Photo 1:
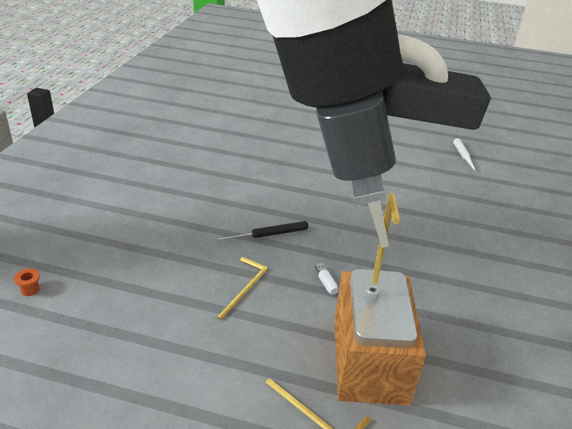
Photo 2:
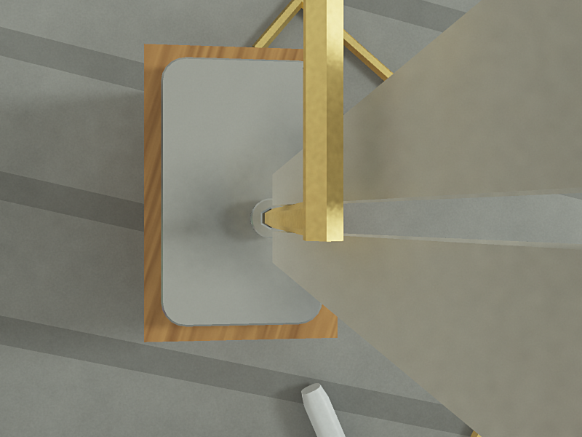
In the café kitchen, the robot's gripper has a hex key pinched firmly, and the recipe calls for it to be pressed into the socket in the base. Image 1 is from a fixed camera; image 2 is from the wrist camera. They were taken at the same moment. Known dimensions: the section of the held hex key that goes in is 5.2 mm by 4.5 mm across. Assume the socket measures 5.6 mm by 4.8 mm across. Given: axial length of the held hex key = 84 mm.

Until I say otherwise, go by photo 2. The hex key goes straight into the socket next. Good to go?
Yes. It's lined up and straight, so push it straight in.
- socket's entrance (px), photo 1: (373, 289)
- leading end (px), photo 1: (374, 282)
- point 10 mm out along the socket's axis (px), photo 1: (375, 280)
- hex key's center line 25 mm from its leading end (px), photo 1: (379, 258)
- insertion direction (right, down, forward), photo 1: [-0.06, 0.81, 0.58]
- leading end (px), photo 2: (272, 218)
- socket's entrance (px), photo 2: (271, 218)
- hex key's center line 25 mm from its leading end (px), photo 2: (281, 218)
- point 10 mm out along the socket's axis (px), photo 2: (273, 218)
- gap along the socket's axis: 7.5 mm
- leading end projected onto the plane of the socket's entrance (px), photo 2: (271, 218)
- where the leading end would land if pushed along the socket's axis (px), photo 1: (373, 289)
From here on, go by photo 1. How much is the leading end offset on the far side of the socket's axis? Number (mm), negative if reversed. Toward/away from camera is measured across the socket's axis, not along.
0.0
